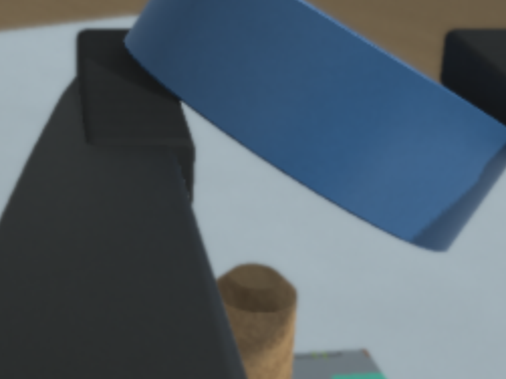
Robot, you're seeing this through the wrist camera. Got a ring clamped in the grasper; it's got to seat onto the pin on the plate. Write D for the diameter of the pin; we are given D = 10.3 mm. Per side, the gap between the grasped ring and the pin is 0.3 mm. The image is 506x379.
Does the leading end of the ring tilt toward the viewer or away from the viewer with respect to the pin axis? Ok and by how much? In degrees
Toward, 13°
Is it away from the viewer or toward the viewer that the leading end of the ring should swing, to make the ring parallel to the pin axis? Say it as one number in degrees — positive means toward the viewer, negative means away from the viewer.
-13
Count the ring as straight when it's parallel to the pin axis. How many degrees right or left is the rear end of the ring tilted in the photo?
29° right.
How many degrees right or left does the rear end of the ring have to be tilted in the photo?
29° left.
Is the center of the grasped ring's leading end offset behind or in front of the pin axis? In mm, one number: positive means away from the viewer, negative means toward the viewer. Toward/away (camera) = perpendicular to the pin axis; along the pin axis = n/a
-6.2
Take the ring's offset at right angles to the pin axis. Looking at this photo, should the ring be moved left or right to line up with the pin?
It should be moved left.
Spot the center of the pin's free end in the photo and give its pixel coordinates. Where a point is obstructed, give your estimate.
x=255, y=275
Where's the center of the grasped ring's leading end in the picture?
x=280, y=138
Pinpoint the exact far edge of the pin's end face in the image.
x=256, y=263
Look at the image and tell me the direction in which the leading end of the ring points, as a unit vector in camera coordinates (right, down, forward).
[-0.52, 0.84, 0.16]
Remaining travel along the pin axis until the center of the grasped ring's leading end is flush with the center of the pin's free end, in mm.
20.8 mm
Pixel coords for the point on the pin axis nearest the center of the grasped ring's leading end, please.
x=265, y=117
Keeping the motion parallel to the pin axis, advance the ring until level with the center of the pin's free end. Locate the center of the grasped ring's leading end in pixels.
x=269, y=303
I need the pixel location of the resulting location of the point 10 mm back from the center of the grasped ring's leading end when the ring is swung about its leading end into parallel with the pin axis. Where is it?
x=286, y=53
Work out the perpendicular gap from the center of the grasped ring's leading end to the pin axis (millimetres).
6.4 mm
